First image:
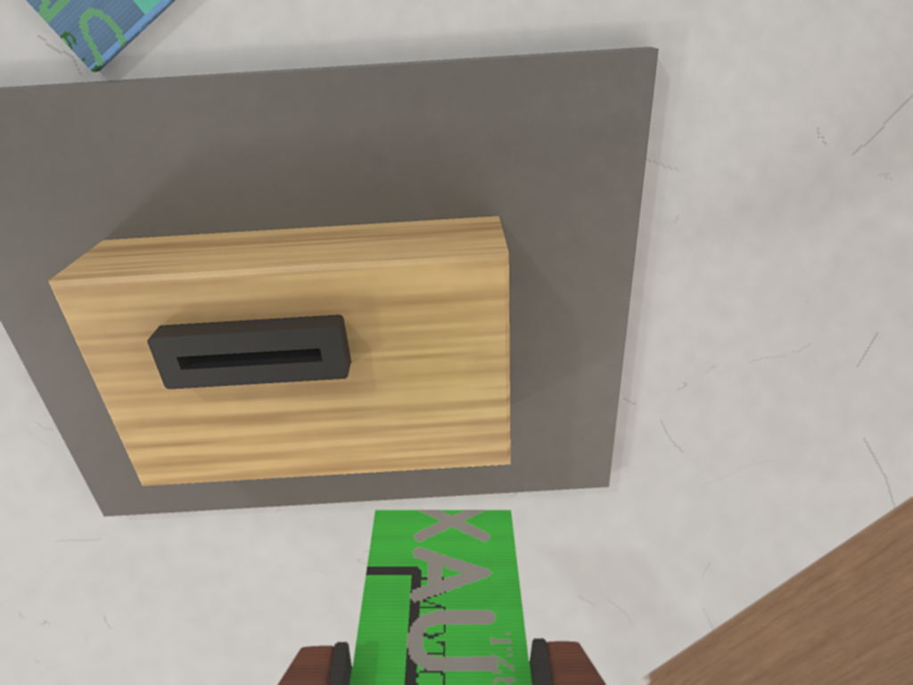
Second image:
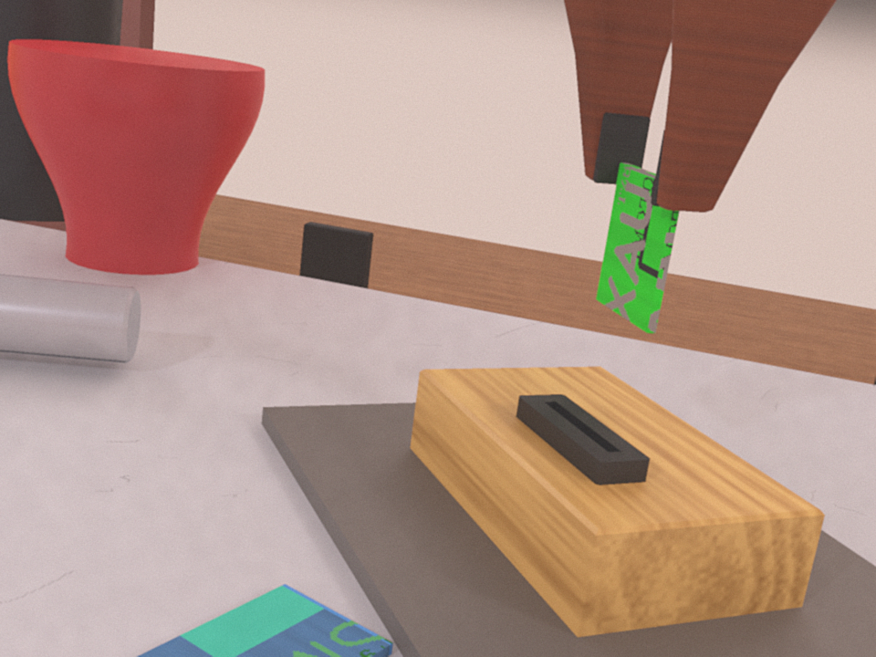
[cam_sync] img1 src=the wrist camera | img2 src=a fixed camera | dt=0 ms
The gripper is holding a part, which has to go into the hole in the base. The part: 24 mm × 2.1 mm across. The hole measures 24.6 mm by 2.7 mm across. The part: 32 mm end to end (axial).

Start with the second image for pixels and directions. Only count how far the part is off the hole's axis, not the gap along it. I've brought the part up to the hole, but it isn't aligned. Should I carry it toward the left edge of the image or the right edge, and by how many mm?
The left edge, 4.9 mm

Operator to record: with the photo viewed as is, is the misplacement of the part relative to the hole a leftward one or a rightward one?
Rightward

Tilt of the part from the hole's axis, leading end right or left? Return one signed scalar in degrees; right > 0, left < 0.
0

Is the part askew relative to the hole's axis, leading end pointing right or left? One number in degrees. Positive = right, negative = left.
0

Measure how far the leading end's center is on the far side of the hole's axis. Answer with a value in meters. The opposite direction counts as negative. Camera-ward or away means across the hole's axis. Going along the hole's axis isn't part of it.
0.0411

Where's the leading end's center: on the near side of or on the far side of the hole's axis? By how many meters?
far side, 0.0411 m

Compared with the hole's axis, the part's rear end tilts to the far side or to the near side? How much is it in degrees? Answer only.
near side, 1°

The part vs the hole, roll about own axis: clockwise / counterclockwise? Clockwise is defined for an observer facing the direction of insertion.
clockwise
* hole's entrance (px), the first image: (249, 359)
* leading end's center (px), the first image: (443, 513)
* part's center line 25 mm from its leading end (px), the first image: (441, 649)
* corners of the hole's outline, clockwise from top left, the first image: (176, 356), (320, 348), (322, 361), (180, 370)
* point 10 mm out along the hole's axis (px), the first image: (232, 393)
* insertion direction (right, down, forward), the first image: [-0.03, -0.52, 0.86]
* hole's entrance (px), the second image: (580, 425)
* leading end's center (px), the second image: (624, 316)
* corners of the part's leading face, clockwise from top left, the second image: (595, 300), (603, 300), (655, 333), (646, 333)
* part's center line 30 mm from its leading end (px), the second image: (649, 182)
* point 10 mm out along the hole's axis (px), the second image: (589, 375)
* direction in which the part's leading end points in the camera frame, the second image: [-0.13, 0.95, 0.30]
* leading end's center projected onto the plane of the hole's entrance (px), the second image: (615, 367)
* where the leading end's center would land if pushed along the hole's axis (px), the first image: (442, 465)
